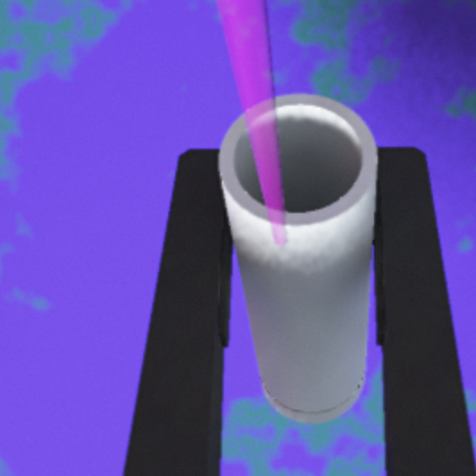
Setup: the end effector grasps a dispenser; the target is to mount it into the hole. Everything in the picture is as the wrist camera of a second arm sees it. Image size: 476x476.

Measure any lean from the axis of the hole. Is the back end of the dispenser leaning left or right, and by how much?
Left, 2°
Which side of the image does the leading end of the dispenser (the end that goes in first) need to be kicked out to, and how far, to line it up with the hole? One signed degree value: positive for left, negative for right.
2°
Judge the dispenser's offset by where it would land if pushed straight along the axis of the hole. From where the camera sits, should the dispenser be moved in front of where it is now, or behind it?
behind
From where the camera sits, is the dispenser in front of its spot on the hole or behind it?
in front
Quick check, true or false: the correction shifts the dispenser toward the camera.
False
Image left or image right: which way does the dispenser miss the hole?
Image left
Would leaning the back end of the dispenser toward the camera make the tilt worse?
No
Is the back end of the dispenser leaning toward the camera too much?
No
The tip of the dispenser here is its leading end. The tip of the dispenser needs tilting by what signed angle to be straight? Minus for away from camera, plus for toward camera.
-13°
